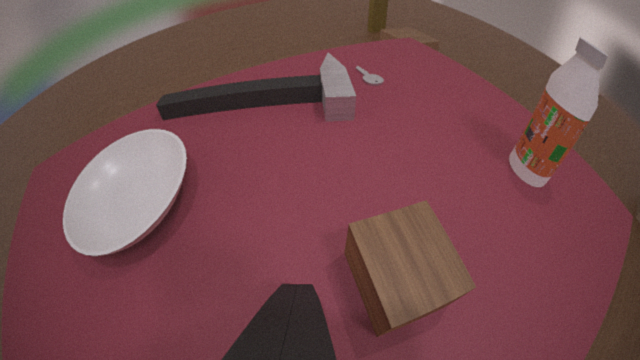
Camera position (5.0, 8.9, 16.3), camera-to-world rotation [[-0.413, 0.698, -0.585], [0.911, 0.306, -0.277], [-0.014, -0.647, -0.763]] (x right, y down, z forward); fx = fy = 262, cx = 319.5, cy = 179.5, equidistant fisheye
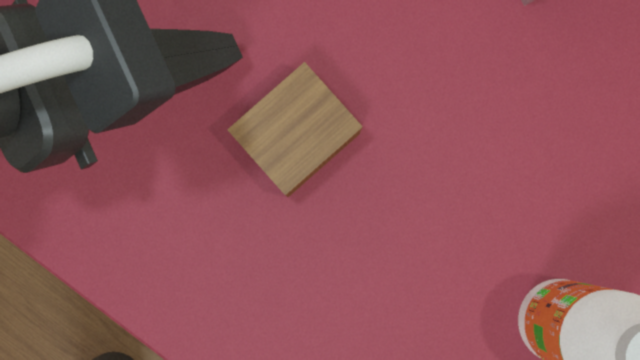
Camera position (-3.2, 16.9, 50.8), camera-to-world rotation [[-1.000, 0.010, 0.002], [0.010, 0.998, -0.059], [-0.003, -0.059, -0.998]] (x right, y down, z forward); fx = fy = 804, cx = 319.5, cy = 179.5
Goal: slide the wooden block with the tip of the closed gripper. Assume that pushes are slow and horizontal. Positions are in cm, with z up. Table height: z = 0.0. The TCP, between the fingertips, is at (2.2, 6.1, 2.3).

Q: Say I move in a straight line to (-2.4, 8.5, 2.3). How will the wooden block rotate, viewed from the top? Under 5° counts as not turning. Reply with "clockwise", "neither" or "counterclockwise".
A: clockwise
